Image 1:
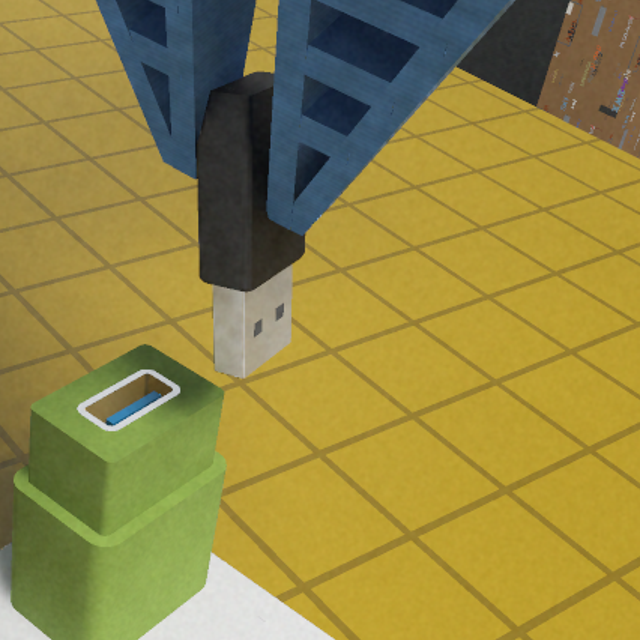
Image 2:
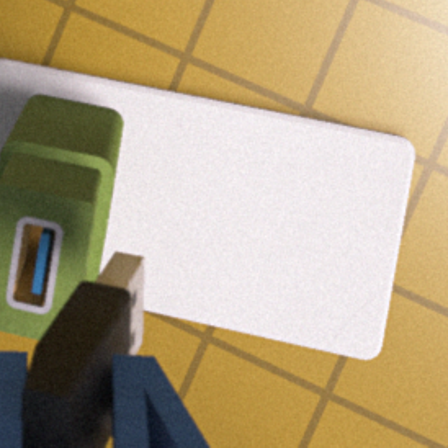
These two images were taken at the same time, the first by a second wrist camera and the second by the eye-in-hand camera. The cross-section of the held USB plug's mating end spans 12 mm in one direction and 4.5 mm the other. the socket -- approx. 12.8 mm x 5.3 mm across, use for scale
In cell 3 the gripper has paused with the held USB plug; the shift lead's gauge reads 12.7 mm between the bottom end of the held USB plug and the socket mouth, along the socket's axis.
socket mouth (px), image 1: [129, 399]
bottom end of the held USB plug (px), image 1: [253, 357]
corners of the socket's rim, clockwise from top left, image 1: [82, 409], [147, 372], [175, 389], [110, 428]
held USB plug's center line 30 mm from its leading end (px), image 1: [253, 121]
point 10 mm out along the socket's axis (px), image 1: [135, 339]
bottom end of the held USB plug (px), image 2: [128, 295]
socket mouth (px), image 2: [34, 265]
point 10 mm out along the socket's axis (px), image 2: [22, 300]
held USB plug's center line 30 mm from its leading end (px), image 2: [57, 420]
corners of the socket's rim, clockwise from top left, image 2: [24, 222], [56, 229], [44, 308], [11, 300]
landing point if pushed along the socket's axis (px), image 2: [133, 251]
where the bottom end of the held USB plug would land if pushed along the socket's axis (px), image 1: [239, 434]

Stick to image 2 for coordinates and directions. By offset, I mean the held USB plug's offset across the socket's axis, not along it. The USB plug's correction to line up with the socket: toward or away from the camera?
Away

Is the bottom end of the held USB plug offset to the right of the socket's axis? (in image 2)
yes

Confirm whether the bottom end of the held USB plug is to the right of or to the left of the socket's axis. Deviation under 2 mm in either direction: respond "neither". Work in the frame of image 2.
right

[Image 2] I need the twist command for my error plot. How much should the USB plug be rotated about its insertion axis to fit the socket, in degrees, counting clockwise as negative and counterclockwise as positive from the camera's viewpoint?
-7°

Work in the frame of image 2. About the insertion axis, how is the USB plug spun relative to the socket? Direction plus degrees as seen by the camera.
CCW 7°
